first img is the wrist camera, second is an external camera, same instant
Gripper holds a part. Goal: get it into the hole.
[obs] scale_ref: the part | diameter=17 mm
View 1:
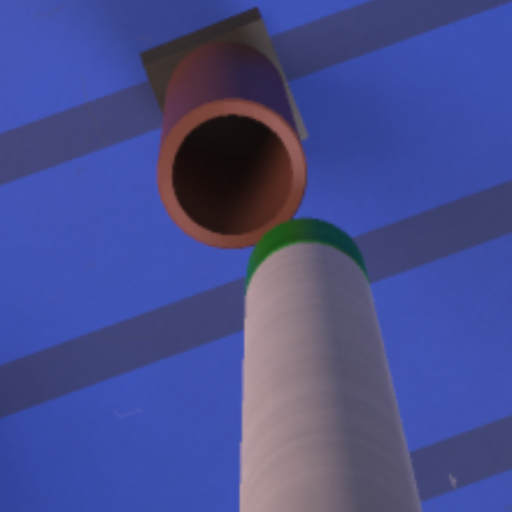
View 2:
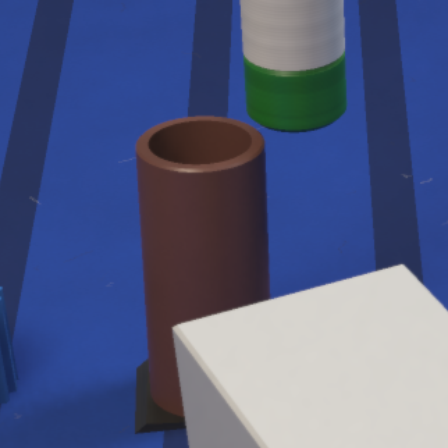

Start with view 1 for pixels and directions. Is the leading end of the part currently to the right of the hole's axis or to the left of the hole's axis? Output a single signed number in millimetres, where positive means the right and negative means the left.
8.1

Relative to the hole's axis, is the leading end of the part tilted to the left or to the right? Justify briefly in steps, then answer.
Leading end at [306, 275]
50 mm back along its center line: [322, 441]
If it were straight, that would be at [343, 442]
The difference has a component of 20.1 px to the left
At about 9.55 px/mm, that's 20.1 / 9.55 = 2.1 mm
Its back end leans asin(2.1 / 50) = 2° that way, so its leading end points to the right
=> Right

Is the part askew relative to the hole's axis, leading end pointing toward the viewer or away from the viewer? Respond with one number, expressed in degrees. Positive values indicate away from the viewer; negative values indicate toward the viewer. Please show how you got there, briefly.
If it were straight, the part would be seen about 20° from end-on
It's seen about 19° from end-on
Its back end leans 20 - 19 = 1° toward the viewer, so its leading end points away from the viewer
=> 1

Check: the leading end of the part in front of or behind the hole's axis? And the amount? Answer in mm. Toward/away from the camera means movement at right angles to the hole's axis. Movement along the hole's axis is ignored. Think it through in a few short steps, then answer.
View 1: leading end at [306, 275], hole at [232, 174]
View 2: leading end at [296, 112], hole at [200, 142]
Let g be the gap along the axis, d the offset away from view 1's camera, and s the offset to the right in view 1
s ≈ 8.1 mm
In view 1 it looks 14.6 mm out along the axis: 0.27 g + 0.96 d - 0.07 s = 14.6
In view 2 it looks 4.3 mm out along the axis: 0.91 g - 0.1 d + 0.41 s = 4.3
Solving: g = 2.7 mm, d = 15.0 mm
=> 15.0 mm behind
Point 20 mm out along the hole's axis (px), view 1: [235, 217]
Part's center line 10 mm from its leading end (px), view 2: [294, 58]
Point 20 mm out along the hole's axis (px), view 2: [194, 31]
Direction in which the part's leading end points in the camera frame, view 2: [0.02, 0.84, 0.54]
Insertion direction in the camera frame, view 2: [0.01, 0.87, 0.50]
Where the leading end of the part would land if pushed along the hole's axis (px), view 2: [297, 126]
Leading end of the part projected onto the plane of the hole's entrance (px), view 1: [304, 268]

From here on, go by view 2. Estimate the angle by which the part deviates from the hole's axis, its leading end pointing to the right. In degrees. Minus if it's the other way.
1

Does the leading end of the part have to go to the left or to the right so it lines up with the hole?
Left
